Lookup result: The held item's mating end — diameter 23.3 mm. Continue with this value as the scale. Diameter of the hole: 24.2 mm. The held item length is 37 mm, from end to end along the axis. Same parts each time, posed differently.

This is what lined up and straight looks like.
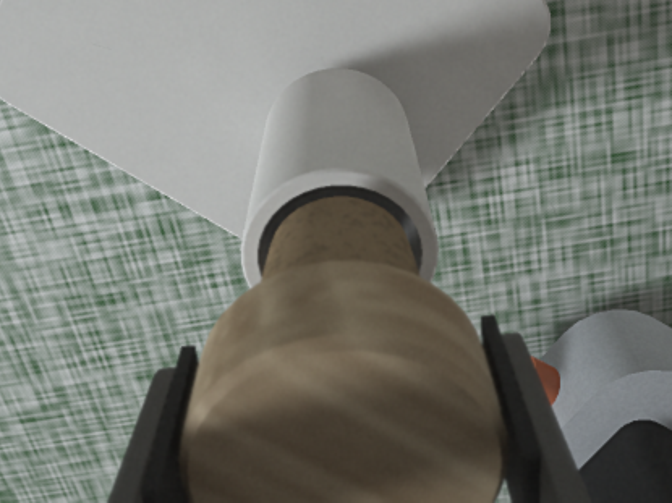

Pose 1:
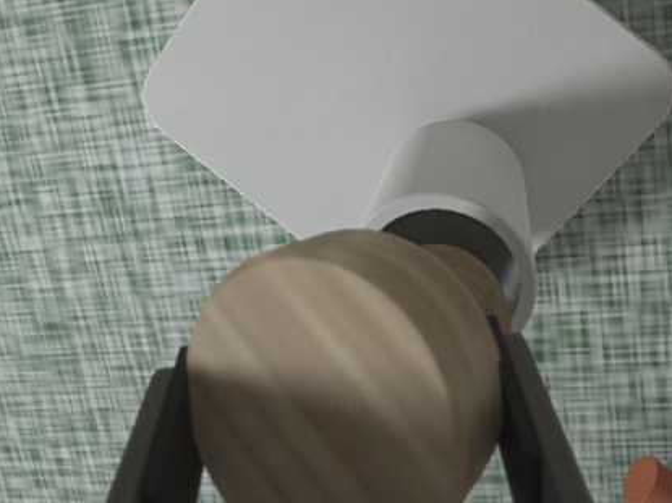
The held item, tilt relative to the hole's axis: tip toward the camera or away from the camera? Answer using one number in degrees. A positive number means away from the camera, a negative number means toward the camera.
11

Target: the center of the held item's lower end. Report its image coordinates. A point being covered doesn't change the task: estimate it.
(441, 314)

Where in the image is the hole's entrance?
(438, 283)

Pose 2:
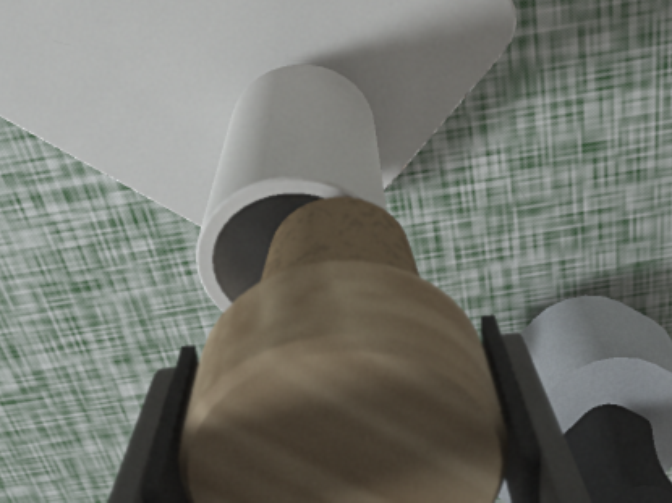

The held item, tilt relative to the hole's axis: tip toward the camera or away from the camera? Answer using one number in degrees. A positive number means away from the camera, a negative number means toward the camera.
3

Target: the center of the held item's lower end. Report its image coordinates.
(340, 258)

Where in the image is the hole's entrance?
(294, 263)

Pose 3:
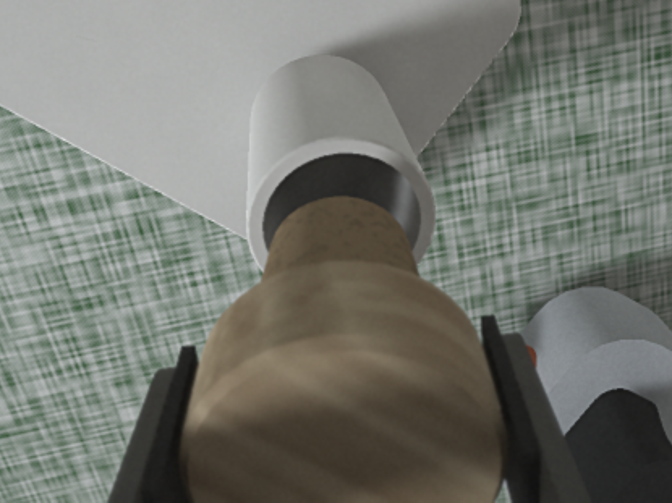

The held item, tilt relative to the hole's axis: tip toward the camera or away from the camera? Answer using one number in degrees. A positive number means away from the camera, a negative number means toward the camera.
-1

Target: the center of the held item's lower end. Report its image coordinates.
(340, 258)

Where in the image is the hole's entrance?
(342, 225)

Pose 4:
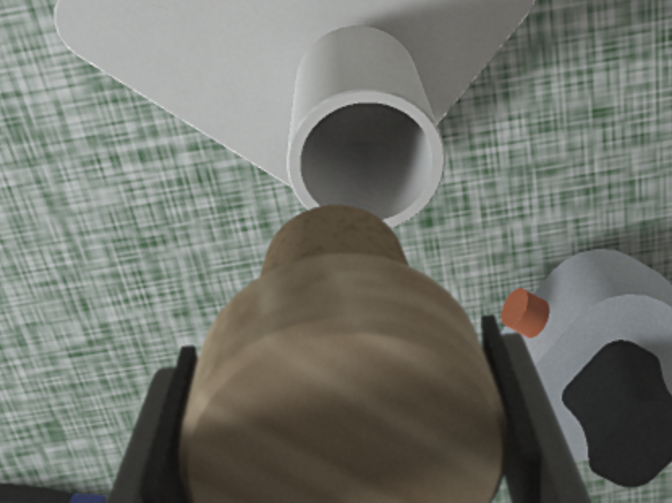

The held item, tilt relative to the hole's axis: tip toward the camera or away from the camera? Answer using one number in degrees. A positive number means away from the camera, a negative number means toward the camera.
3

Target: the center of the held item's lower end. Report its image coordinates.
(334, 268)

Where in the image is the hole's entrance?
(366, 164)

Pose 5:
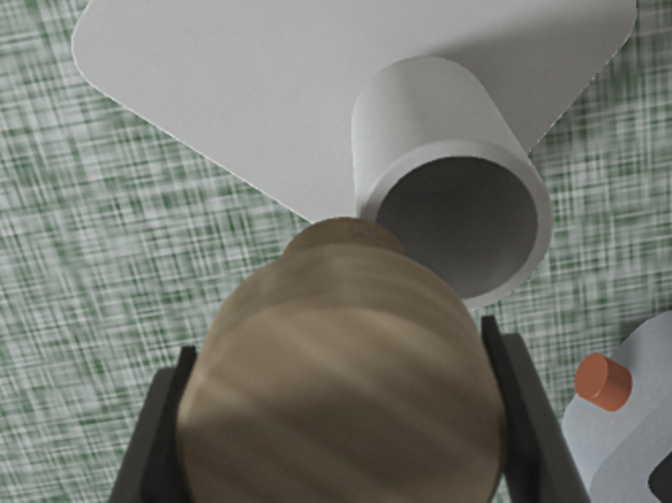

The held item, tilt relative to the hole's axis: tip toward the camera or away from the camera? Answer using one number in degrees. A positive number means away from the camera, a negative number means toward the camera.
8

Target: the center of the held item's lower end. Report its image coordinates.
(345, 282)

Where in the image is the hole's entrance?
(456, 230)

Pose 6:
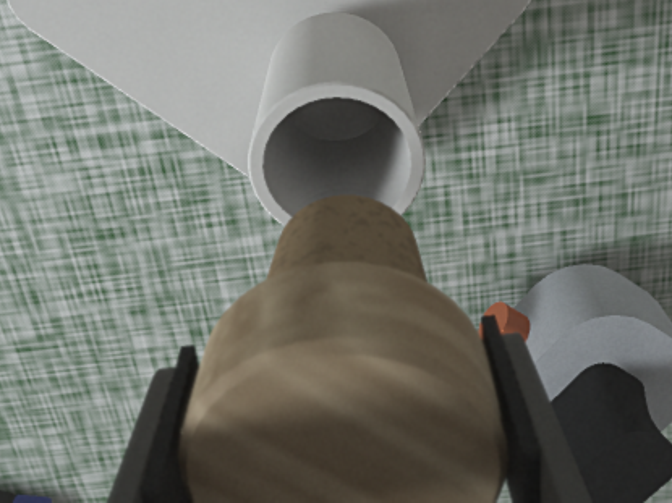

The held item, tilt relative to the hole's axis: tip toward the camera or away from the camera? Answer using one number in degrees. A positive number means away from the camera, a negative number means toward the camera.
-1

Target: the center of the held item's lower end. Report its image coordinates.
(347, 256)

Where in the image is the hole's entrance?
(337, 166)

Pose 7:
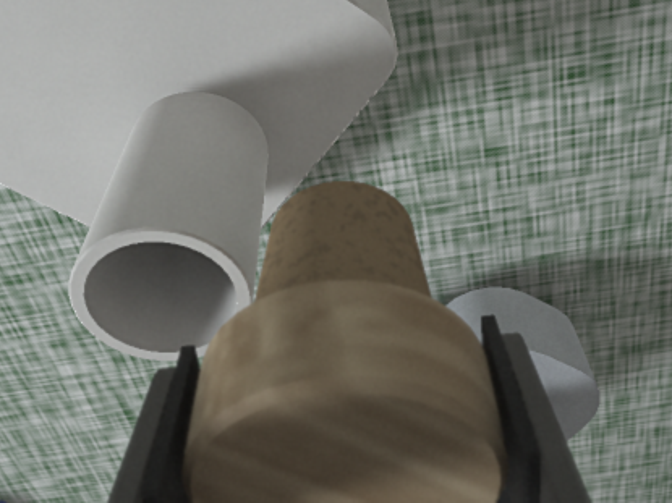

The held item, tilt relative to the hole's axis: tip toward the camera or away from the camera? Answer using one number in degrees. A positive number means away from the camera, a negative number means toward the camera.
-2

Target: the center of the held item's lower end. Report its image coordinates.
(342, 237)

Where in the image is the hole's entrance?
(161, 300)
